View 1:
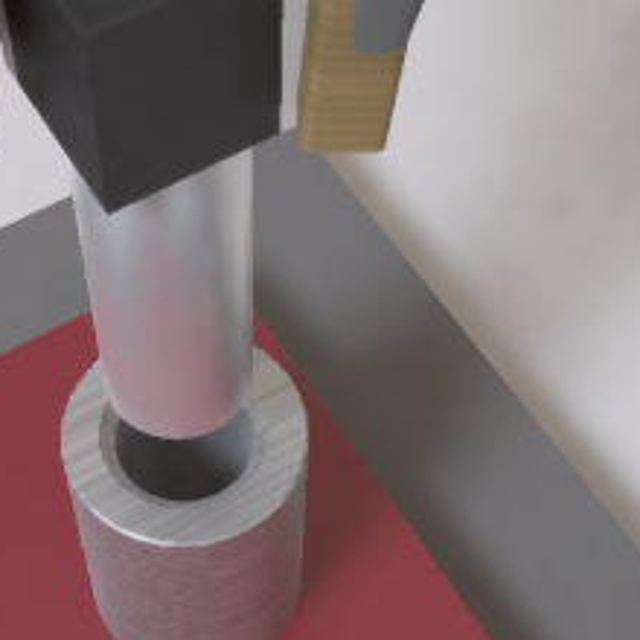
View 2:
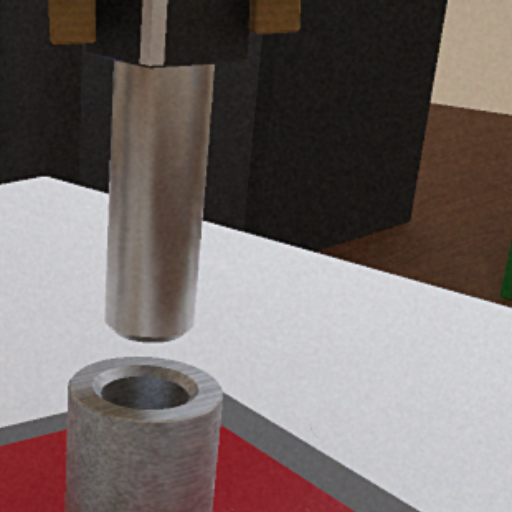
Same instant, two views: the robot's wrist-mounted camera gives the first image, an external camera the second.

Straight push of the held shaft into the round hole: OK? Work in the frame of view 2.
Yes. It's lined up and straight, so guide it straight in.
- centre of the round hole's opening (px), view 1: (183, 431)
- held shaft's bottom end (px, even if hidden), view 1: (179, 381)
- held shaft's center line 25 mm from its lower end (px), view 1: (169, 265)
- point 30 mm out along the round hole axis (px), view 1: (172, 304)
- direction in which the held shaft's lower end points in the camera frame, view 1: [0.06, 0.53, 0.85]
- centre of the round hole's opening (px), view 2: (145, 386)
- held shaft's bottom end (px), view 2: (148, 329)
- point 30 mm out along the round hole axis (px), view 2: (153, 248)
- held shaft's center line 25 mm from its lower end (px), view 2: (155, 209)
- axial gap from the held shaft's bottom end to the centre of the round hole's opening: 12.8 mm
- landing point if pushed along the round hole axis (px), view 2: (145, 386)
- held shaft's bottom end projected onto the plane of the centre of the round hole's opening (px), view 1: (183, 431)

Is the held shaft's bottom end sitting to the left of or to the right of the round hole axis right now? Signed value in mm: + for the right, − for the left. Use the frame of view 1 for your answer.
0.0
